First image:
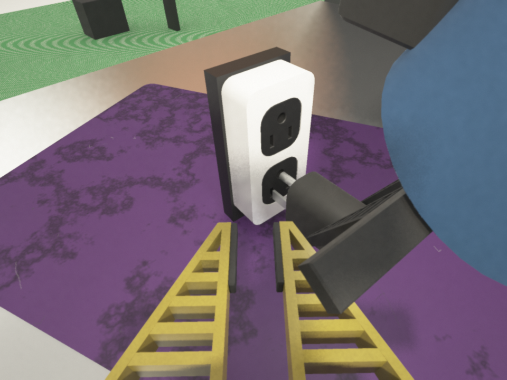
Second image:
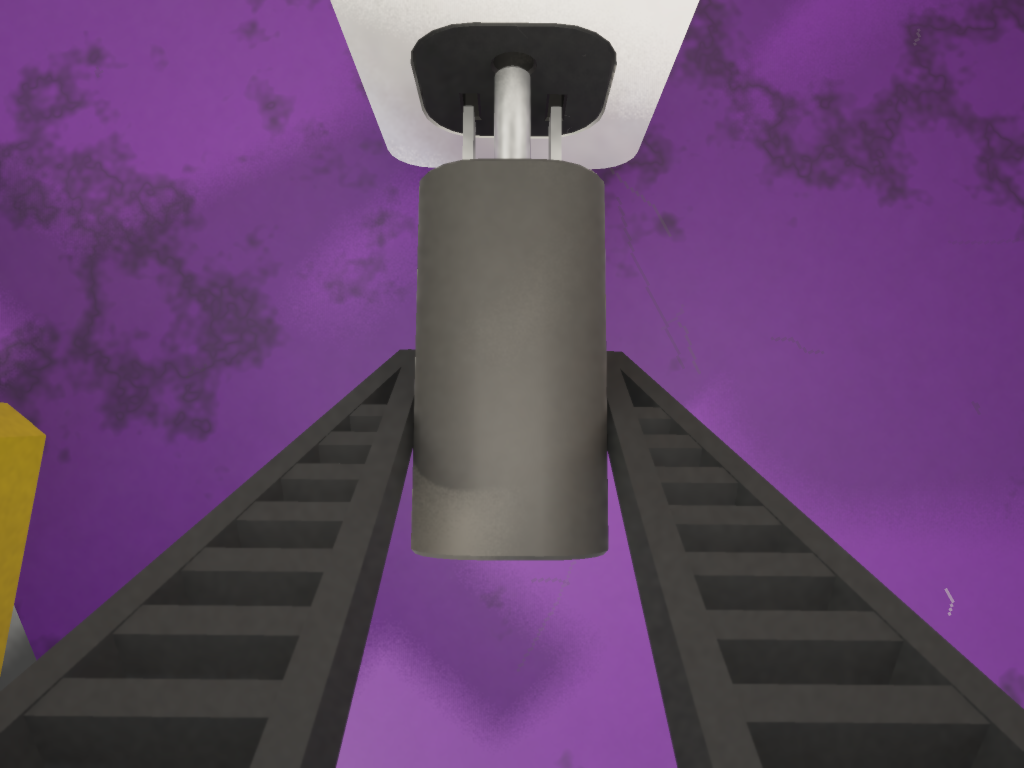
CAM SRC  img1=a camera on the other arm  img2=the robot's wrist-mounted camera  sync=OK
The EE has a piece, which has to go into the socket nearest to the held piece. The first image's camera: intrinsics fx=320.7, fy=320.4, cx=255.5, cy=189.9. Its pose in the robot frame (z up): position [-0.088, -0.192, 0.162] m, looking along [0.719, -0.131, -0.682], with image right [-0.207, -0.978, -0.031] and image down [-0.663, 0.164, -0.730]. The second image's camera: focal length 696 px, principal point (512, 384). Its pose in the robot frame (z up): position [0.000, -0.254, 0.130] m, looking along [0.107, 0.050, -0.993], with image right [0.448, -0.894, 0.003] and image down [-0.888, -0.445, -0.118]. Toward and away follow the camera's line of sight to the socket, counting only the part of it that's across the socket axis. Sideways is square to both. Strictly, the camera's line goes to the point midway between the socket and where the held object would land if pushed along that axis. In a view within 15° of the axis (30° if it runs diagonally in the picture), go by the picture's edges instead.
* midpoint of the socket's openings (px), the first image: (280, 181)
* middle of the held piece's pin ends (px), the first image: (281, 182)
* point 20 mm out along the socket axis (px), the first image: (304, 199)
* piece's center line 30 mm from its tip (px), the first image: (319, 211)
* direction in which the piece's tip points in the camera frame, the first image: [-0.62, -0.52, 0.59]
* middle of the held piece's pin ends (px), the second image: (512, 96)
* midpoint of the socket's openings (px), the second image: (513, 89)
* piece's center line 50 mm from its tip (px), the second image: (510, 449)
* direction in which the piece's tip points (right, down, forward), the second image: [0.01, -0.99, 0.12]
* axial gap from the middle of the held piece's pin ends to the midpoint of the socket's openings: 1.2 mm
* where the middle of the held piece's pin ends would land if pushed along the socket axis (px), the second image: (512, 89)
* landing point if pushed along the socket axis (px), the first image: (280, 181)
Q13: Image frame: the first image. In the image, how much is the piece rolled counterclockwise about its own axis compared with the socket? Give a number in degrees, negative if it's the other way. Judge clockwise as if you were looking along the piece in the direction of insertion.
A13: 0
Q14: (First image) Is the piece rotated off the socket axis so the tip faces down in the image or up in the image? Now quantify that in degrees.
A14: 0°
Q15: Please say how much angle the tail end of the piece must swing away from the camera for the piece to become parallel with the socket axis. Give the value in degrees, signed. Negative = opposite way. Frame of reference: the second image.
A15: 0
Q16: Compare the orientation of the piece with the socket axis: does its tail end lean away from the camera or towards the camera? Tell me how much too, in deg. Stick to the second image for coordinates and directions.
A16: 0°
